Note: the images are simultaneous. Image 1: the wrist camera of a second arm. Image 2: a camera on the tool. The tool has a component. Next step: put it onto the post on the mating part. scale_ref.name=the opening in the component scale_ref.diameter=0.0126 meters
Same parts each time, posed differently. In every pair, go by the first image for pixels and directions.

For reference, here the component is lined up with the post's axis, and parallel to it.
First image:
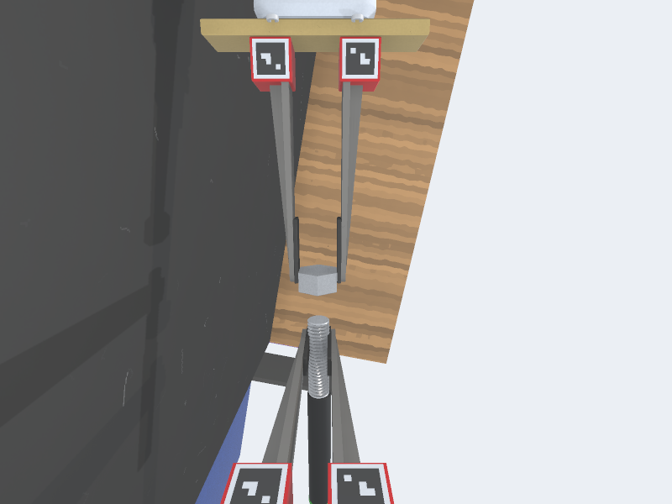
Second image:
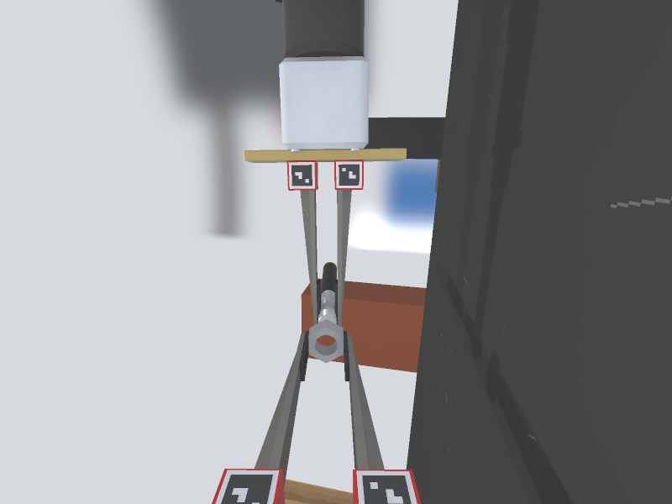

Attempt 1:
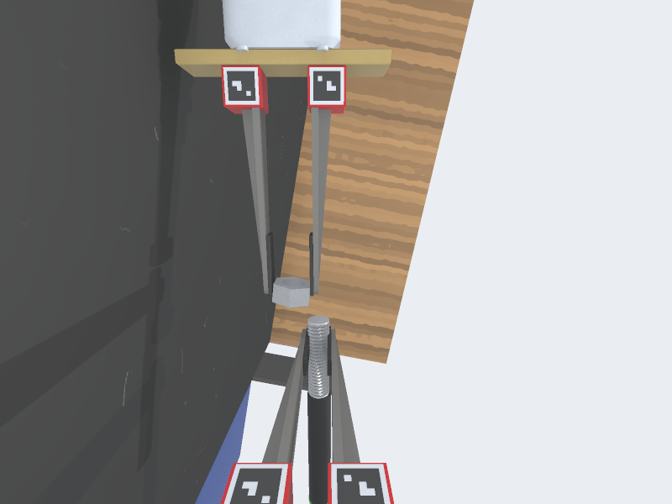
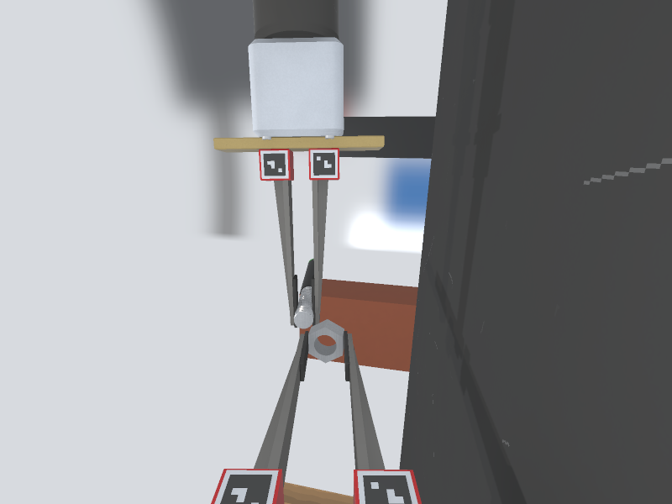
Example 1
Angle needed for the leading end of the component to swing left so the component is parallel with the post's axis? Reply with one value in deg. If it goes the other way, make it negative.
-7
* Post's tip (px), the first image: [318, 319]

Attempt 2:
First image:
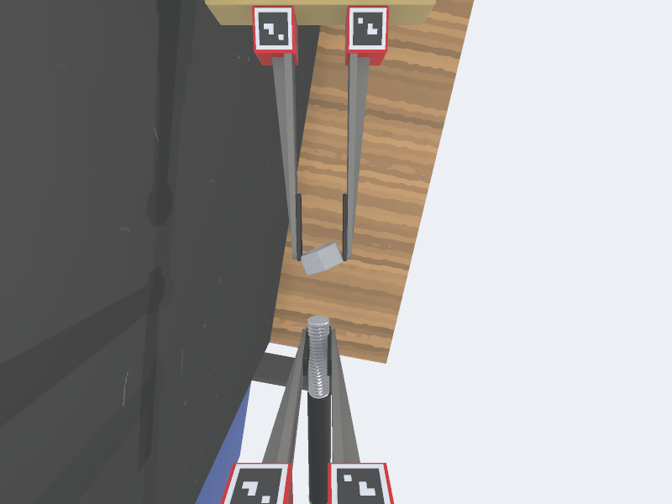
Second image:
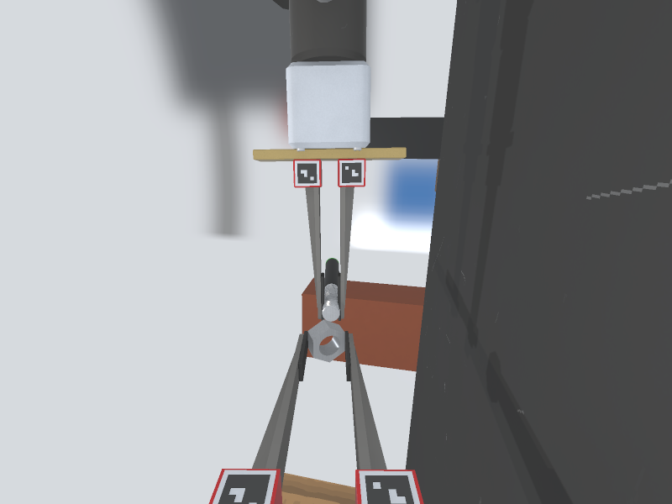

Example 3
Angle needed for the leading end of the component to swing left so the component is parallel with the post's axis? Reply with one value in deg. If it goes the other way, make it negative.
21
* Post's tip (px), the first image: [318, 319]

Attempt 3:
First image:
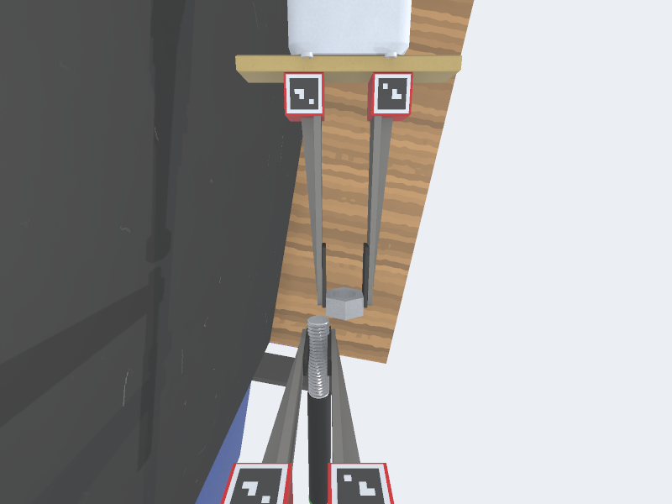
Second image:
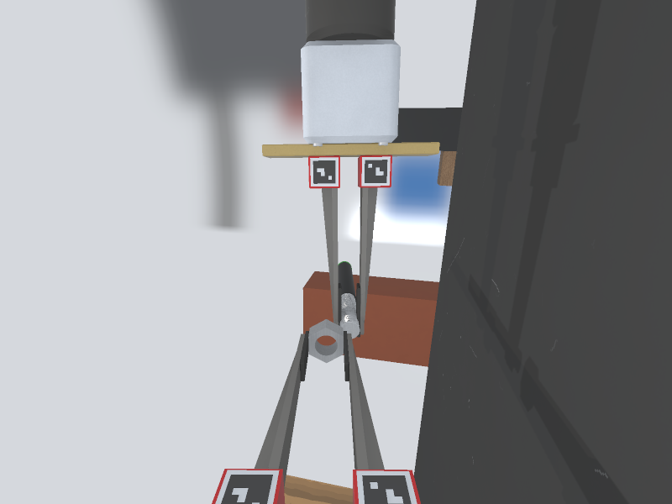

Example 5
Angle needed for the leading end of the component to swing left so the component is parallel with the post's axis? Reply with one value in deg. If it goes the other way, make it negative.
0
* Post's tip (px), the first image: [318, 319]
